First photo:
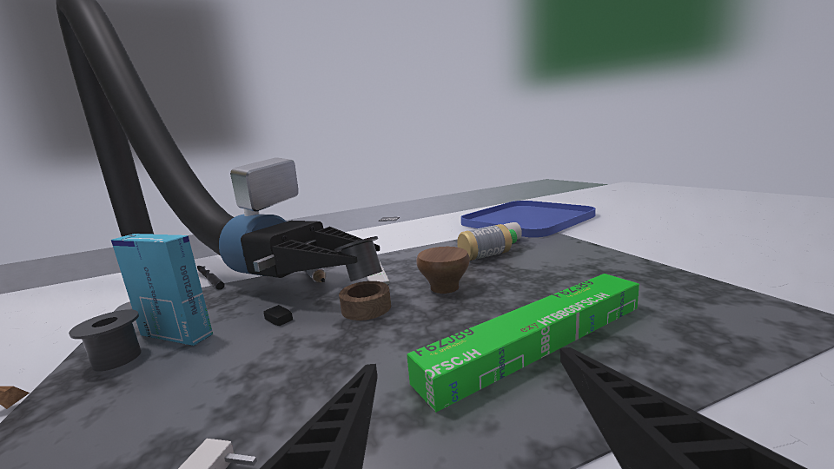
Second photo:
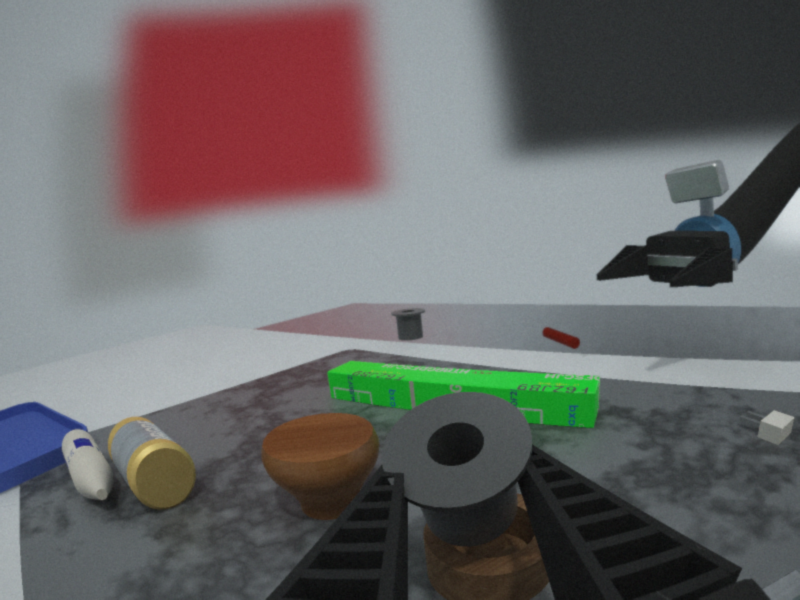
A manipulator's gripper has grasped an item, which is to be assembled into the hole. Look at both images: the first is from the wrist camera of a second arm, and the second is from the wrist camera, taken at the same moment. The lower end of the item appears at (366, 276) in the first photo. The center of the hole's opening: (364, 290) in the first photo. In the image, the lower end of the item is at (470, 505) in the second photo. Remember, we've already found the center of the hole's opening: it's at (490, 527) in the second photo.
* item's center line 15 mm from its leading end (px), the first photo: (361, 259)
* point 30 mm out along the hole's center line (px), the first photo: (359, 256)
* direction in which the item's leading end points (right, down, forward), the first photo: [0.31, 0.95, -0.05]
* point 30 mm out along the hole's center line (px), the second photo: (489, 445)
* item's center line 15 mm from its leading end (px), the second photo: (463, 477)
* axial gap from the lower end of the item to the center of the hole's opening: 10.2 mm
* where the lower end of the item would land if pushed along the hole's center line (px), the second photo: (471, 531)
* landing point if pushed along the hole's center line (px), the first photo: (368, 287)
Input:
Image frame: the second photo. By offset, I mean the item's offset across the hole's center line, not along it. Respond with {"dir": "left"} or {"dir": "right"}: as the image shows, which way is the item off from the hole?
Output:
{"dir": "left"}
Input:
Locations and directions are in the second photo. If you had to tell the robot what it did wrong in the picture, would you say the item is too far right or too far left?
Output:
I'd say it's too far left.
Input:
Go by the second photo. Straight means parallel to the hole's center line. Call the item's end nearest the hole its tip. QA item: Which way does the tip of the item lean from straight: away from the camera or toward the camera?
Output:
The tip leans 21° away from the camera.
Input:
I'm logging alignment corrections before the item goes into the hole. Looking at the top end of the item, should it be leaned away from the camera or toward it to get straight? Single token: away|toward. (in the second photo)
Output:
away
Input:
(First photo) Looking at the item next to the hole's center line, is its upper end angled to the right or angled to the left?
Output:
left
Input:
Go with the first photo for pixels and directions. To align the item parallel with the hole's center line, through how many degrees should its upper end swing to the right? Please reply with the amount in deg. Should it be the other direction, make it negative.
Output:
10
